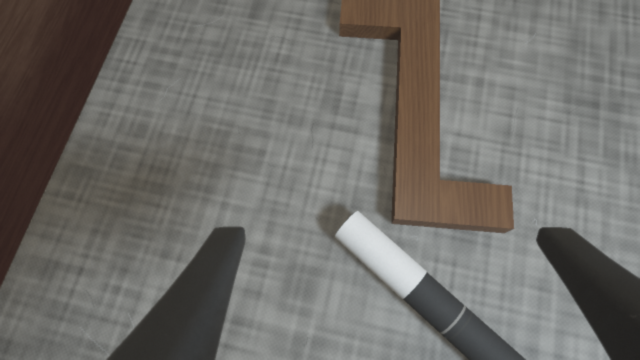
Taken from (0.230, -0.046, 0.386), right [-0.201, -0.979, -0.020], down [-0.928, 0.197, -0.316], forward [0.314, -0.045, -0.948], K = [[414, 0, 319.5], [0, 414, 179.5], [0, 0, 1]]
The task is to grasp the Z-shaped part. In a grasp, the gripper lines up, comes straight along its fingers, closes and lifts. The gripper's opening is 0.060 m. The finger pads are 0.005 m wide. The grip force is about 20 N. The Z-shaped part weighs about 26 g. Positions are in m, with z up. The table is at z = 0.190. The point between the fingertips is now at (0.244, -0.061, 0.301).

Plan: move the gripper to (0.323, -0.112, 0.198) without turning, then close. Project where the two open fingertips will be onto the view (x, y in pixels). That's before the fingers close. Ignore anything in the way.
(359, 102) and (477, 101)

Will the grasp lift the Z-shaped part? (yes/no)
yes
